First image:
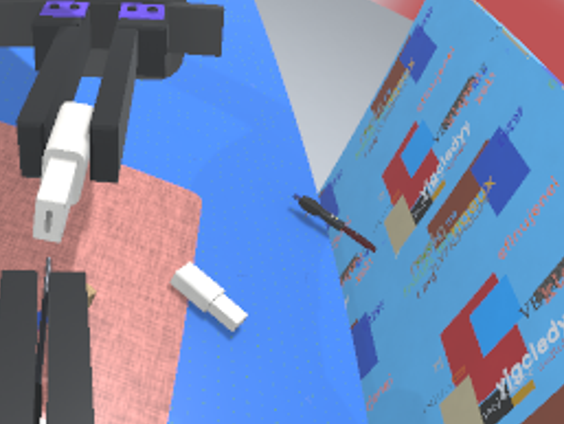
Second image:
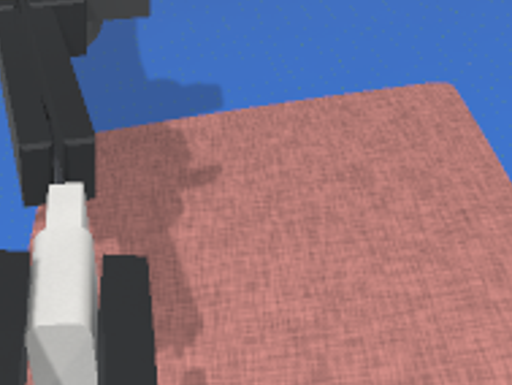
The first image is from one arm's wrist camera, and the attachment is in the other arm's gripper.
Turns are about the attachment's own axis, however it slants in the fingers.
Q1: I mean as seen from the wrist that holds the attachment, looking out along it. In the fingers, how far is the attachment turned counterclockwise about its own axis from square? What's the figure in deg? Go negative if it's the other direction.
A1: +8
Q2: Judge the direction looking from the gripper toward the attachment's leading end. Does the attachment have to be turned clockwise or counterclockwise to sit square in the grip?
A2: clockwise
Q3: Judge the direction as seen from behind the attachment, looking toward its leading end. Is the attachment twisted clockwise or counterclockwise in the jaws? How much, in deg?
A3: counterclockwise, 8°
